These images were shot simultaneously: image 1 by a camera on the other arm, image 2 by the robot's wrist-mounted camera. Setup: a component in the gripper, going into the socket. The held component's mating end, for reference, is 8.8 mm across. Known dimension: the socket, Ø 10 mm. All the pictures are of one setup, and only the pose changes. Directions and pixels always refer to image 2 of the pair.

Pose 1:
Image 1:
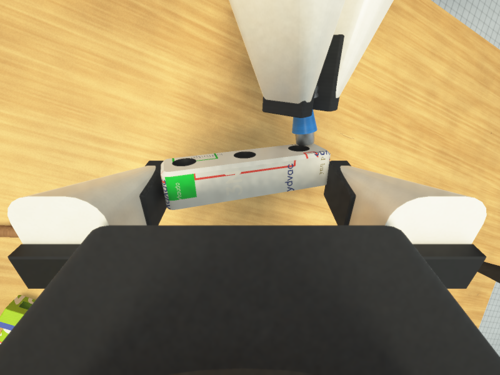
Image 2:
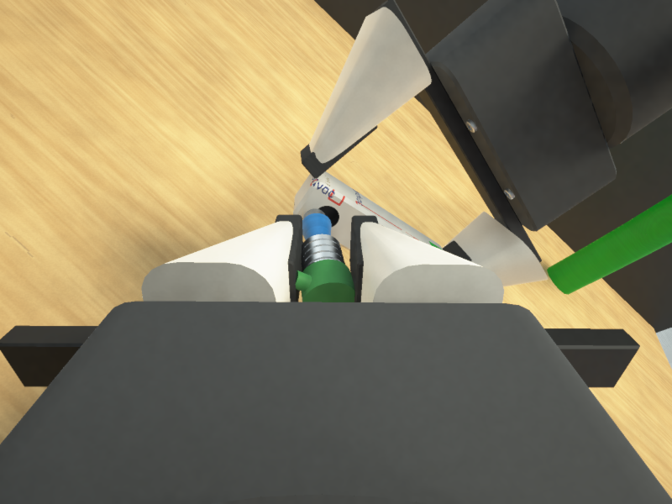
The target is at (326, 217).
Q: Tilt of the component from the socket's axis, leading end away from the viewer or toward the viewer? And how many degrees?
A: toward, 5 deg

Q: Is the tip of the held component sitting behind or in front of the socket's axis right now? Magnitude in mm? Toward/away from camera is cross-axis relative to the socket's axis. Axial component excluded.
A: in front, 0.8 mm
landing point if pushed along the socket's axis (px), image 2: (314, 215)

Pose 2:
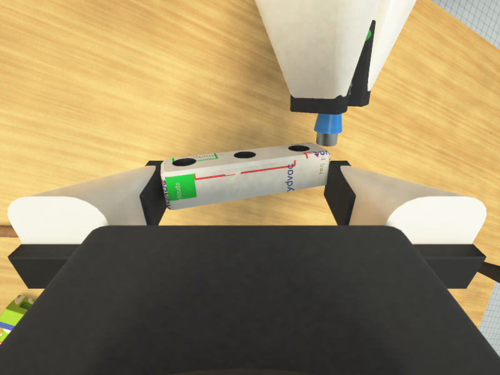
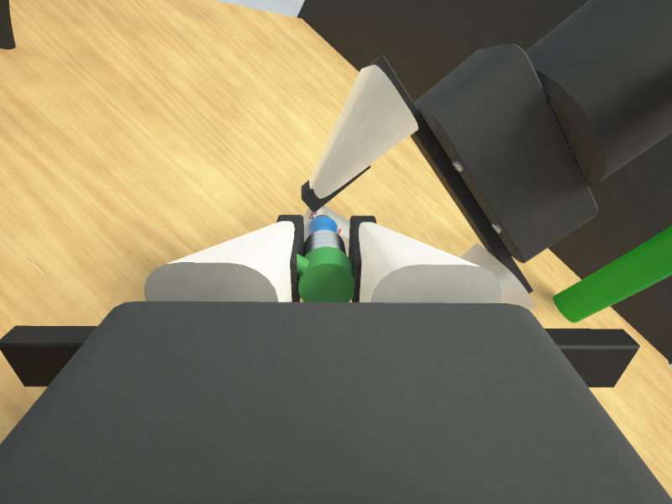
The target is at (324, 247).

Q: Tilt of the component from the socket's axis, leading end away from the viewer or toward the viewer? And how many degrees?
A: away, 2 deg

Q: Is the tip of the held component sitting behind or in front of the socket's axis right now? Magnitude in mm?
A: in front, 12.9 mm
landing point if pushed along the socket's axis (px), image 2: (322, 220)

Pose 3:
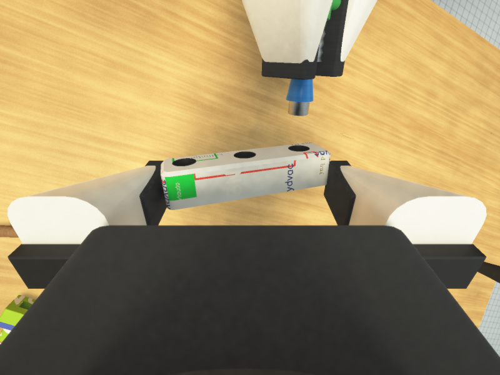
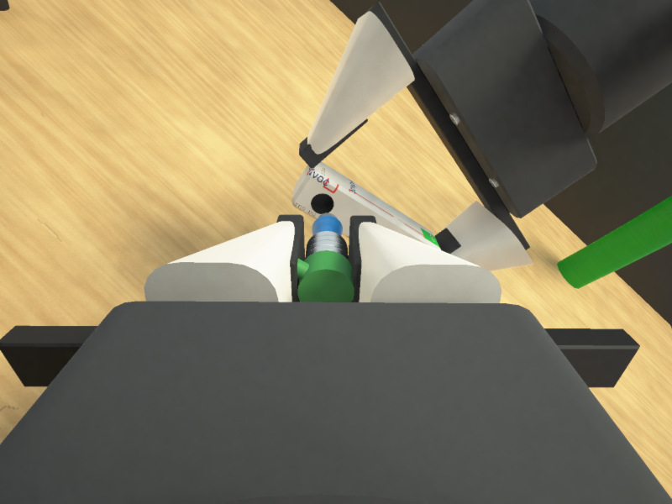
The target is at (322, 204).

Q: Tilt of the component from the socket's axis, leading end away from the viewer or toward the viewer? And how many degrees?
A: away, 3 deg

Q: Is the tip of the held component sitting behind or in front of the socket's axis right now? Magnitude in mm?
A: behind, 0.1 mm
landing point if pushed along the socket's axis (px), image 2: (327, 204)

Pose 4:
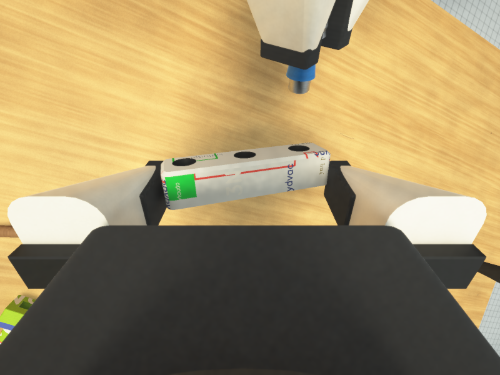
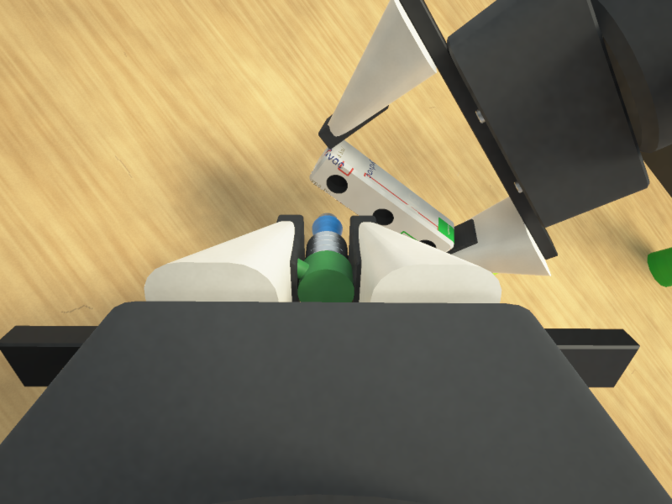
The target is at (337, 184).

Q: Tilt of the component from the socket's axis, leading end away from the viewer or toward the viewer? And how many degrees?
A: away, 18 deg
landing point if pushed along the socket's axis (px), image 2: (342, 185)
